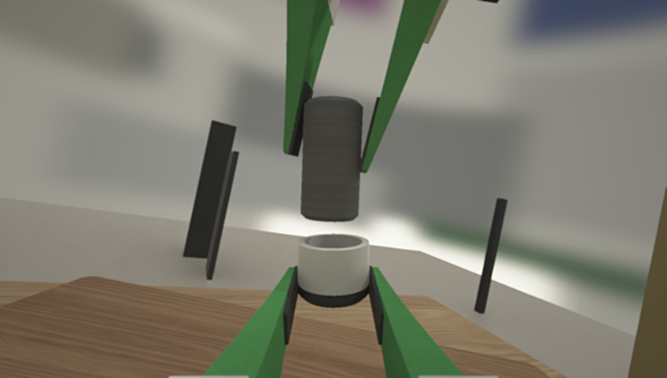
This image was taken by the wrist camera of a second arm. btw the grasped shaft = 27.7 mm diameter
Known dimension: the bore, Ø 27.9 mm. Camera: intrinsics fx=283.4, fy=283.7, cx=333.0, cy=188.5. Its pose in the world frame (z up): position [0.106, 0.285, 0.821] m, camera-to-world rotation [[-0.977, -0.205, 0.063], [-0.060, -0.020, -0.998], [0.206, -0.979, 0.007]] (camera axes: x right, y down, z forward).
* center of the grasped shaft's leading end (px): (329, 218)
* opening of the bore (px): (333, 240)
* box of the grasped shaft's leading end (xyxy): [304, 214, 354, 222]
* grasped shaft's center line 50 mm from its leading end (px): (333, 112)
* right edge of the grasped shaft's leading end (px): (354, 219)
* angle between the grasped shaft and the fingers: 12°
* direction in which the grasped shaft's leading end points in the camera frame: [-0.04, 1.00, 0.04]
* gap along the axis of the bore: 11 mm
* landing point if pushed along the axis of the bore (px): (329, 240)
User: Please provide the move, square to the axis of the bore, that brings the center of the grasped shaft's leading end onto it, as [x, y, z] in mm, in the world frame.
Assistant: [-1.9, 0.1, 0.4]
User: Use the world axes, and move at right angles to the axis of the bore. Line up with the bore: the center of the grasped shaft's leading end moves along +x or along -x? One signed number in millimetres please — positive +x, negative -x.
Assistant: -2
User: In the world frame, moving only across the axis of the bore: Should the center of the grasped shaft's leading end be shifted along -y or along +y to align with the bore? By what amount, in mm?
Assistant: 0 mm
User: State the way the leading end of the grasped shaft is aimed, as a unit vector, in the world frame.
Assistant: [-0.16, -0.06, -0.98]
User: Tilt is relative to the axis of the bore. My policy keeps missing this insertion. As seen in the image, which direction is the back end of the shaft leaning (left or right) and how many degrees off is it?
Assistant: Right, 2 degrees
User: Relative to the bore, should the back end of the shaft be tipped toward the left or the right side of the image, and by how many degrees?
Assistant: Toward the left side, 2 degrees
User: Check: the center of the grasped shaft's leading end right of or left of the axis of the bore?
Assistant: left
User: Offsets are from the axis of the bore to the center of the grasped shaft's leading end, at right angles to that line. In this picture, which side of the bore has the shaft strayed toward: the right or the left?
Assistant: It has strayed toward the left.
